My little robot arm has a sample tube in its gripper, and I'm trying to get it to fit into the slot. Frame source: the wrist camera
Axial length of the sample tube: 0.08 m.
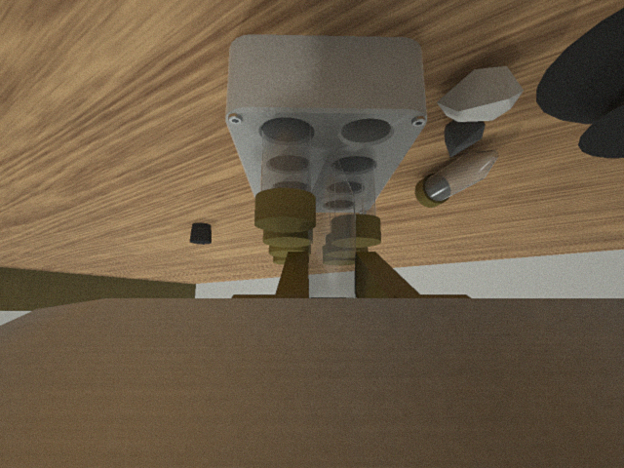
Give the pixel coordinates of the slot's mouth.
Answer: (365, 133)
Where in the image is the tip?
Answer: (331, 158)
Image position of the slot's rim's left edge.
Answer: (340, 135)
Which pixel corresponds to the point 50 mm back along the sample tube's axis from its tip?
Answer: (332, 260)
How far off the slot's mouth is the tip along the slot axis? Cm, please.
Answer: 0.83 cm
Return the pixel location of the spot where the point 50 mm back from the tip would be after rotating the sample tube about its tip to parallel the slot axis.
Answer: (333, 259)
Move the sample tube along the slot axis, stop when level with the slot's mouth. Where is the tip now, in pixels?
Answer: (331, 142)
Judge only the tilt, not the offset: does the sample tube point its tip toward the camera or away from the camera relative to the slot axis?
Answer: toward
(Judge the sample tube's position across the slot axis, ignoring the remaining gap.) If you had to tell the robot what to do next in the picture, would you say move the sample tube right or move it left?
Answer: I'd say move it right.
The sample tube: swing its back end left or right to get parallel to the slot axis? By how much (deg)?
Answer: right, 1.0 degrees
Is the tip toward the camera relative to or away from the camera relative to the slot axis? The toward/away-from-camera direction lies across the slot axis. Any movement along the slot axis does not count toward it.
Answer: away
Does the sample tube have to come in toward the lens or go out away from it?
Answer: in
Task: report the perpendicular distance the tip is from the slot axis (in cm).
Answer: 1.79 cm
